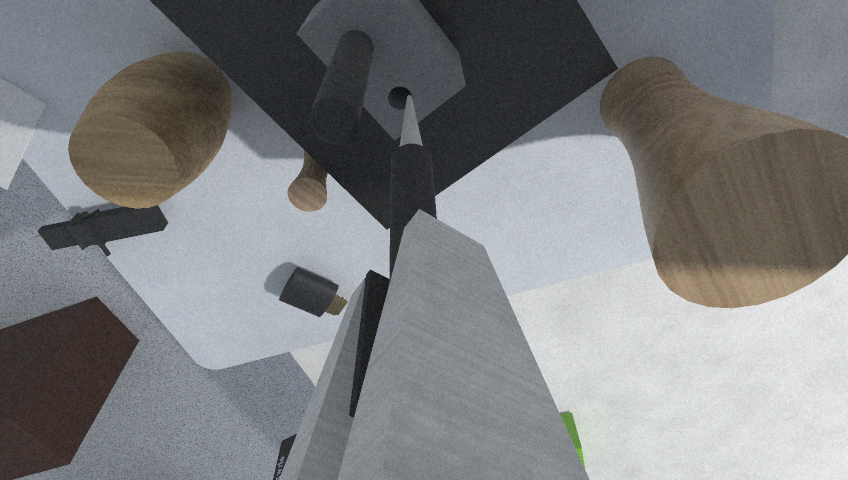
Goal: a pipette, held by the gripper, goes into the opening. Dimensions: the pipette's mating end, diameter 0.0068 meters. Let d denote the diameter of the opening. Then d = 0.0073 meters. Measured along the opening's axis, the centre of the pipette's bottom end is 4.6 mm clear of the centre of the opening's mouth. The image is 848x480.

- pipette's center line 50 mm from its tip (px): (413, 205)
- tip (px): (409, 97)
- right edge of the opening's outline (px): (412, 98)
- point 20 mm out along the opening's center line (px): (398, 125)
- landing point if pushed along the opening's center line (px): (409, 91)
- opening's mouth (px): (400, 98)
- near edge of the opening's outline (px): (400, 86)
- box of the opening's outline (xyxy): [388, 86, 412, 109]
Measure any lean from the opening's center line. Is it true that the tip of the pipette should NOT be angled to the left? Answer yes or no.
yes
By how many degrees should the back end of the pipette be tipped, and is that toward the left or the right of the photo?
2°, toward the left.
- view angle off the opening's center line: 21°
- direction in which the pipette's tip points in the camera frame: [-0.04, -0.68, 0.73]
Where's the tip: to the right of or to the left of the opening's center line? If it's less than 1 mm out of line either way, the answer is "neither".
right
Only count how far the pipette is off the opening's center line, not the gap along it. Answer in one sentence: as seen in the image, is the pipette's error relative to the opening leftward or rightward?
Its error is rightward.
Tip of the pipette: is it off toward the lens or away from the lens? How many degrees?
Toward the lens, 7°
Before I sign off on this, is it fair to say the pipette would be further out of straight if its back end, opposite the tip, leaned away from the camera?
Yes
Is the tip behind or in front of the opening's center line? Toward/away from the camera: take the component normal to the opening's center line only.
in front
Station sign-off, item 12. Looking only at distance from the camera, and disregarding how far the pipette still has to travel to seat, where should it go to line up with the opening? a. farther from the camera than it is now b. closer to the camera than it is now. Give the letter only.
a
